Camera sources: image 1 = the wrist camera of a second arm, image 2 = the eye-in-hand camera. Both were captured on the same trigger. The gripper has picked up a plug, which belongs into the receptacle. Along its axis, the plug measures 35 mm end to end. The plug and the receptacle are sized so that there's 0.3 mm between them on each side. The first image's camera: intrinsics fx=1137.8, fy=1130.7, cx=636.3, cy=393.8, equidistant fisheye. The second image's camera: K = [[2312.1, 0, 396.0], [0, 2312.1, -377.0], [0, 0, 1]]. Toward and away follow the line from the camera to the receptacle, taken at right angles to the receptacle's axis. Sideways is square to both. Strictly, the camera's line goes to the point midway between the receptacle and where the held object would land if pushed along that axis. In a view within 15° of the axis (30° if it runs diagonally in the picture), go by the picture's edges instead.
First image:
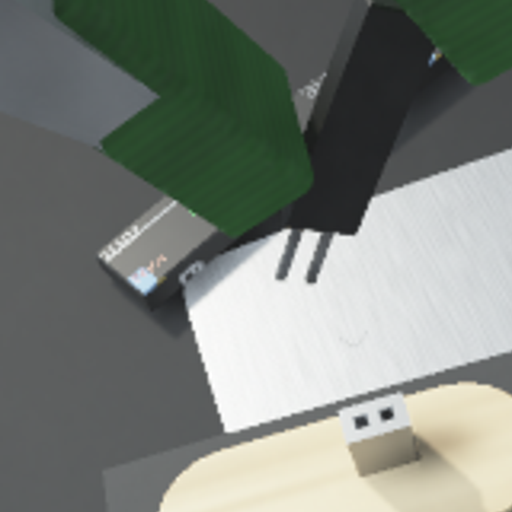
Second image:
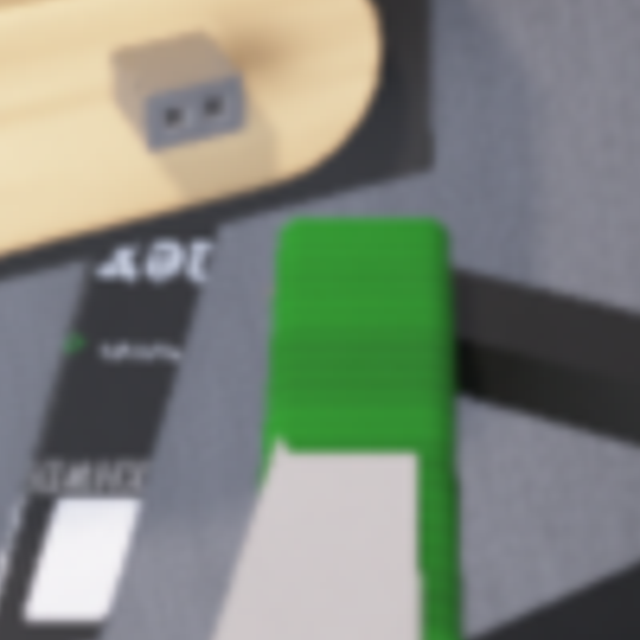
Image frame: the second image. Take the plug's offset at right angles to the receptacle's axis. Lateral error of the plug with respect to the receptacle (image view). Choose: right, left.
Left

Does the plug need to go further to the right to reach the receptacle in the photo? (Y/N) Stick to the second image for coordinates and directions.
Y

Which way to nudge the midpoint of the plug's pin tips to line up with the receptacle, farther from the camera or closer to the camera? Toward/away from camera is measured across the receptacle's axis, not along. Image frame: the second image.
farther

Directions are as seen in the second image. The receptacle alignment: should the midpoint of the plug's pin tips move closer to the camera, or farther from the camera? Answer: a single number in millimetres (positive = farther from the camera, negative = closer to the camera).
+3

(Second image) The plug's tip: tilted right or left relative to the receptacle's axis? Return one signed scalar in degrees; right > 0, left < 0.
-29.8

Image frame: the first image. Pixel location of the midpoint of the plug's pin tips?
(295, 280)

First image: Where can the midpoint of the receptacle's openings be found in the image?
(374, 417)

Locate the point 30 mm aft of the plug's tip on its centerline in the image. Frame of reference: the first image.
(384, 48)

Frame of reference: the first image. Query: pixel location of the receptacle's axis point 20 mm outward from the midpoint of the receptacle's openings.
(345, 329)

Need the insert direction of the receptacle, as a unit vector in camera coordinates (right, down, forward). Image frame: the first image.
[-0.02, 0.53, 0.84]

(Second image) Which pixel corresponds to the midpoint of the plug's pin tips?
(280, 284)

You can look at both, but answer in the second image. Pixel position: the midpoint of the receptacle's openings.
(195, 113)

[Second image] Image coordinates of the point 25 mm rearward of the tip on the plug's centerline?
(573, 360)

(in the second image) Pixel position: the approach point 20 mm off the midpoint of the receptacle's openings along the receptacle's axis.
(283, 229)

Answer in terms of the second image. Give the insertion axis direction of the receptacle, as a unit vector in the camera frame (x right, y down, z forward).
[-0.41, -0.26, 0.87]

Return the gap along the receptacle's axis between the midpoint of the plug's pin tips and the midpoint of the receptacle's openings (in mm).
29 mm

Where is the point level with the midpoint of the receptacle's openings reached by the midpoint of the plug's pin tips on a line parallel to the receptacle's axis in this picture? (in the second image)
(151, 106)

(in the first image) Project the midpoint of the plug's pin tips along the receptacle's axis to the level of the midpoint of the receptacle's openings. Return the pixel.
(343, 415)

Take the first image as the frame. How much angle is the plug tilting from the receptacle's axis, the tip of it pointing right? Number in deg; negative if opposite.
-30.4

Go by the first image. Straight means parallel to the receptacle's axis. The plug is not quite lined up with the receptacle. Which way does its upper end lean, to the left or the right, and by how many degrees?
To the right, 30.4°
